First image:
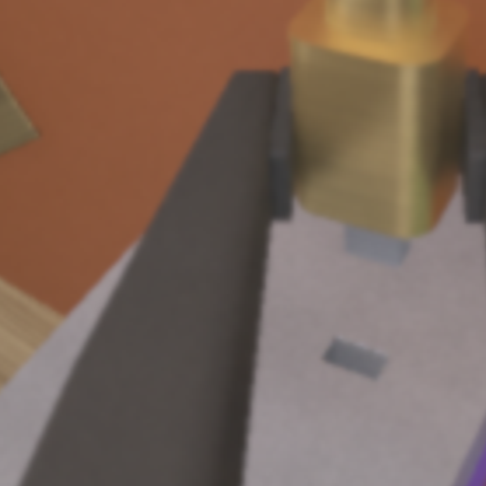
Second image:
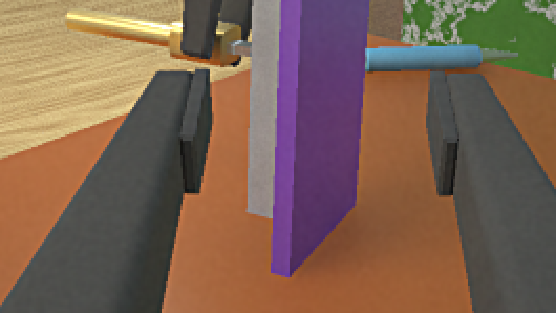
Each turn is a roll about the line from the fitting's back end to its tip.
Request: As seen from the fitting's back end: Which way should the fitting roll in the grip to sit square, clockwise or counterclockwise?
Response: counterclockwise
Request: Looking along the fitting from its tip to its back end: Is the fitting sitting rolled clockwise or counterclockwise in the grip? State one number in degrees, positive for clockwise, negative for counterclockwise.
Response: -22.1
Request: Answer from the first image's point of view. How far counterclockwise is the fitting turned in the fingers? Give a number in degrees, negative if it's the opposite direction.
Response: -22.1
